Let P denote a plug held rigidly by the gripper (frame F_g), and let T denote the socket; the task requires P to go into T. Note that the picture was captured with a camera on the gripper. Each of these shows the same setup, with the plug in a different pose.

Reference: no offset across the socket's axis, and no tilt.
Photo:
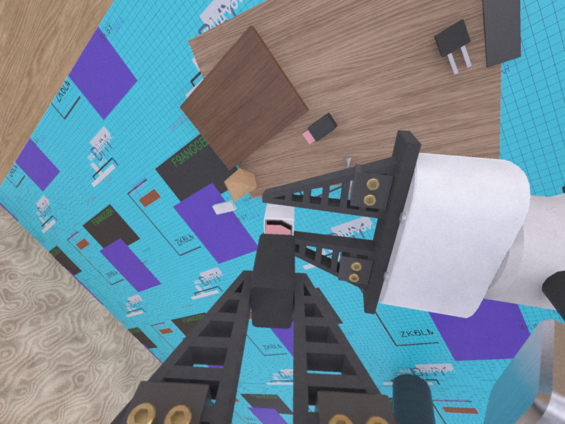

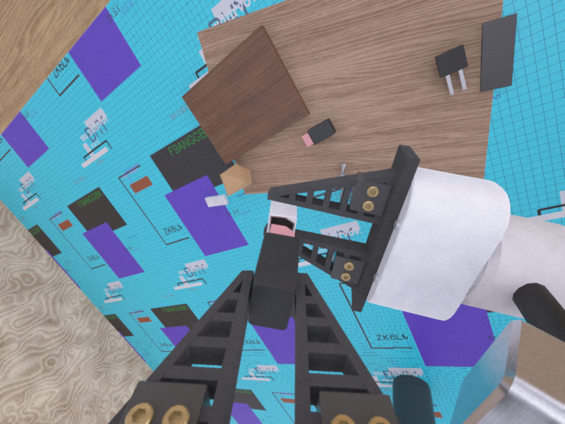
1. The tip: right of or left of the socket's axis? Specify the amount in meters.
0.0004 m right
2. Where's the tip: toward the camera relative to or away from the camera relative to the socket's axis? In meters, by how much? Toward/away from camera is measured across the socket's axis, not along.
0.0030 m toward
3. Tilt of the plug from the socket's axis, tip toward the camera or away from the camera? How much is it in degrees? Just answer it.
0.3° away
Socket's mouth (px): (280, 231)
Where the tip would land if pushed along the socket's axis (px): (282, 227)
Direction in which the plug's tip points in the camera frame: [0.08, -0.48, 0.87]

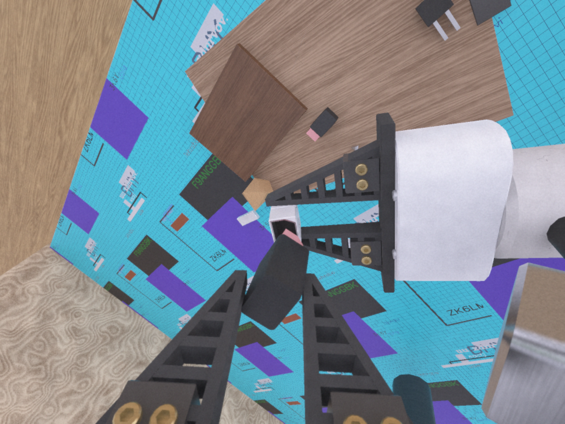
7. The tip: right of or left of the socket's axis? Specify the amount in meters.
0.0011 m right
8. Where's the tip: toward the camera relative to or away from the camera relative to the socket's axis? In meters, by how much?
0.0012 m toward
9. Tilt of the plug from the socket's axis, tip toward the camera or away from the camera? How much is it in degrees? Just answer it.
8.8° away
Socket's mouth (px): (285, 233)
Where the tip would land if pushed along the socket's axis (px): (287, 232)
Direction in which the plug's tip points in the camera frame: [0.15, -0.34, 0.93]

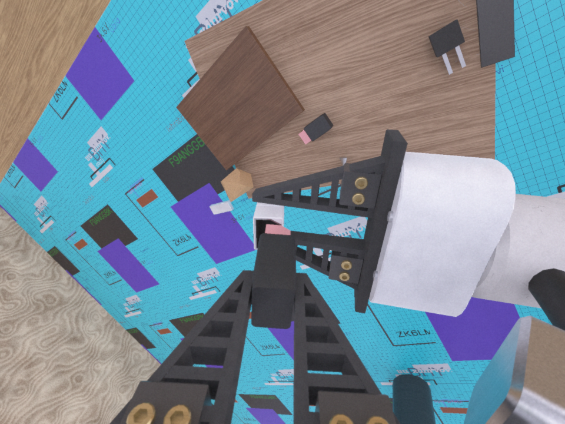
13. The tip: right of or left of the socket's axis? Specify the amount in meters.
0.0049 m right
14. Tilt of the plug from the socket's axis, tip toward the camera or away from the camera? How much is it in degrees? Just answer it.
0.2° toward
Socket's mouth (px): (268, 234)
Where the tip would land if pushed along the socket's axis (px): (277, 235)
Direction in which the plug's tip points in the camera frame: [0.03, -0.49, 0.87]

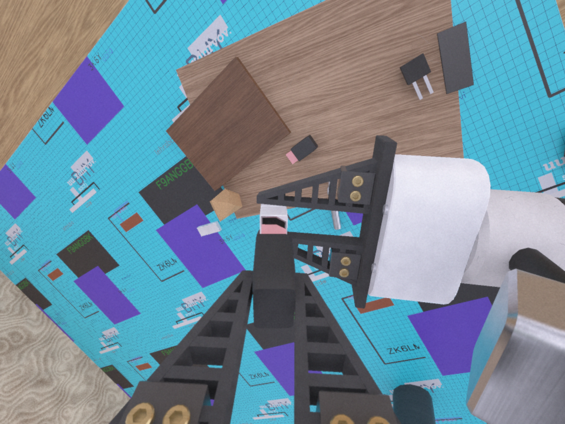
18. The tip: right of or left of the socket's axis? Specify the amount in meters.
0.0001 m right
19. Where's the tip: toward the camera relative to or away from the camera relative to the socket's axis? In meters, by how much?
0.0029 m toward
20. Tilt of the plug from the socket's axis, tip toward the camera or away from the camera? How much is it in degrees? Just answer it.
6.8° toward
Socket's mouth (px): (273, 232)
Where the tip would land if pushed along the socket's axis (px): (273, 227)
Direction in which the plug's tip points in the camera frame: [-0.03, -0.50, 0.86]

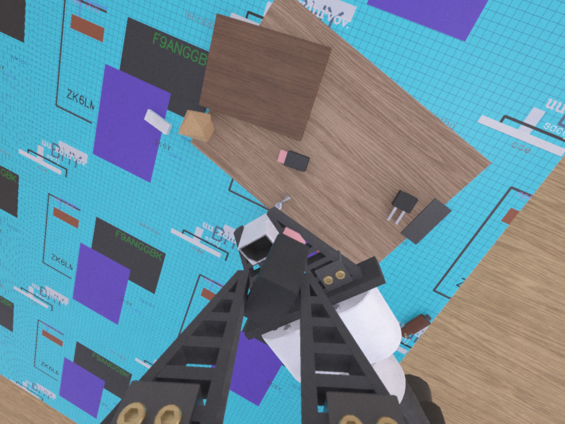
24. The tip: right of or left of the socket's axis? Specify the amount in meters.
0.0154 m right
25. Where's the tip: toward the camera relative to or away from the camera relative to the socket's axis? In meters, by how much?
0.0137 m toward
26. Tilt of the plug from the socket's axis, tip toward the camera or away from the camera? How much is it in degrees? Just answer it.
5.3° away
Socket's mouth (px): (259, 249)
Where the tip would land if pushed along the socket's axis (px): (290, 232)
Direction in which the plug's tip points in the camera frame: [0.21, -0.38, 0.90]

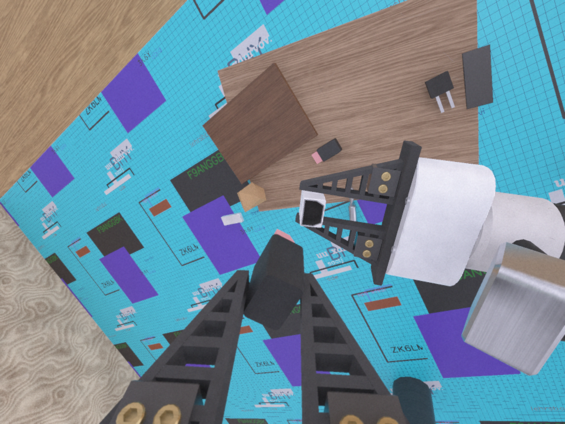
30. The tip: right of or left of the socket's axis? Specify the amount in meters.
0.0195 m left
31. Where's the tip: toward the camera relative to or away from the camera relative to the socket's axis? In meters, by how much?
0.0029 m toward
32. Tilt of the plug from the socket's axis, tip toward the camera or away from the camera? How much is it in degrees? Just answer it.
3.2° away
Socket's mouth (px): (312, 213)
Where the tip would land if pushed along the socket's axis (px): (282, 210)
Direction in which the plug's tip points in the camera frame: [0.05, -0.34, 0.94]

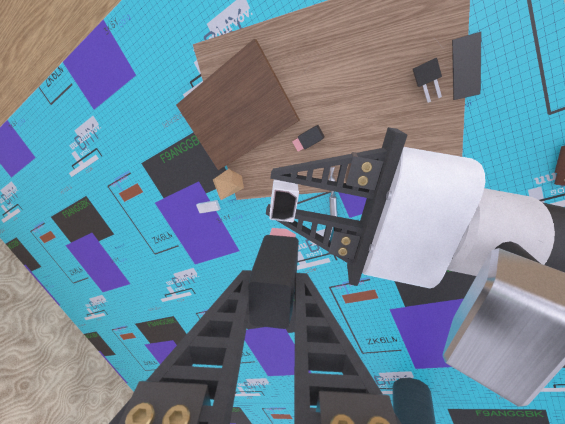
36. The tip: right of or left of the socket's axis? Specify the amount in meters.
0.0010 m left
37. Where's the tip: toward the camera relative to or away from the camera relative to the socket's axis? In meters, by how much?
0.0069 m away
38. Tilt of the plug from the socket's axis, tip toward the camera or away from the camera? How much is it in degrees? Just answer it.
1.1° away
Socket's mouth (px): (284, 206)
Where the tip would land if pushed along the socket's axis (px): (282, 216)
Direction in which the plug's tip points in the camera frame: [0.12, -0.41, 0.90]
